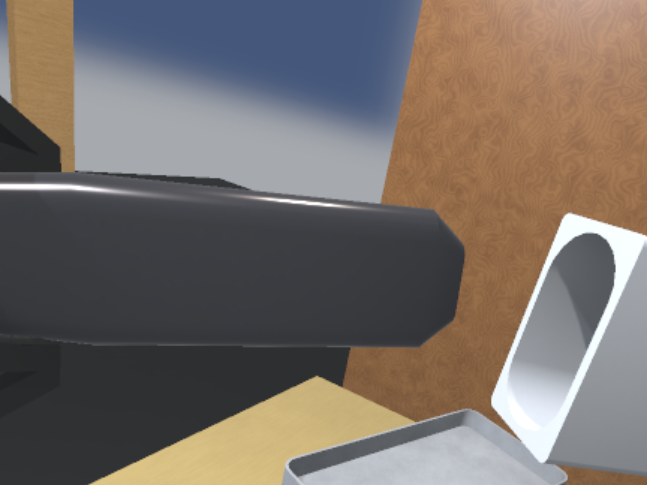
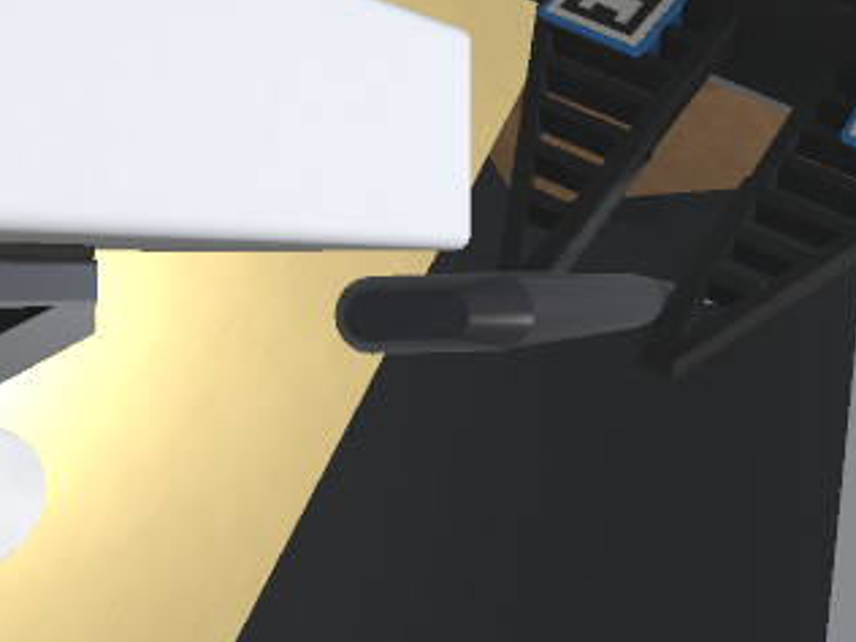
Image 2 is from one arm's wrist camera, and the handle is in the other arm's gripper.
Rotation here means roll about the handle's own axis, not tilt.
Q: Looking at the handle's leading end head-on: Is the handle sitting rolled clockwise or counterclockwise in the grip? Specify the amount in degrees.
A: 24.9° counterclockwise
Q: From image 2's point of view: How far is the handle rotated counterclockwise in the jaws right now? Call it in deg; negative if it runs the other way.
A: 24.9
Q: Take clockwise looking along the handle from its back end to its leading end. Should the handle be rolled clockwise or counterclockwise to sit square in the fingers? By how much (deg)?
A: 24.9° counterclockwise
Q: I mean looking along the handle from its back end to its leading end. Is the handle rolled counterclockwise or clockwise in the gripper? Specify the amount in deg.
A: 24.9° clockwise
